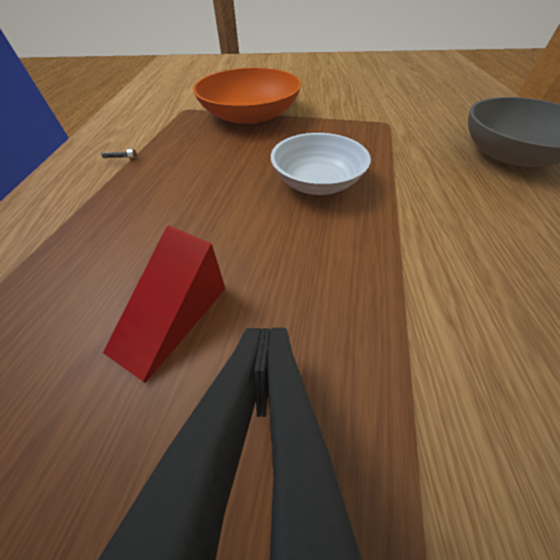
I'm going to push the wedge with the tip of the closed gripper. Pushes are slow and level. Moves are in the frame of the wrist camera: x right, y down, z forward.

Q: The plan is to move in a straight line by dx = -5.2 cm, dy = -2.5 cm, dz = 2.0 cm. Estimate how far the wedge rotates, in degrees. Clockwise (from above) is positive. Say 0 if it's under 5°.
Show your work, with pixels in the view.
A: The push goes from [266, 346] to [182, 297].
In the view, it goes mostly left.
The center of mass is at [174, 293].
The push's line passes through the center of mass.
Pushing left, through the center of mass, slides it with almost no turn.
Answer: 0

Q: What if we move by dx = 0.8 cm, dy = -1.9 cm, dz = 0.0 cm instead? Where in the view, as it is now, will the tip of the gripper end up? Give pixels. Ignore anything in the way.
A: [280, 311]
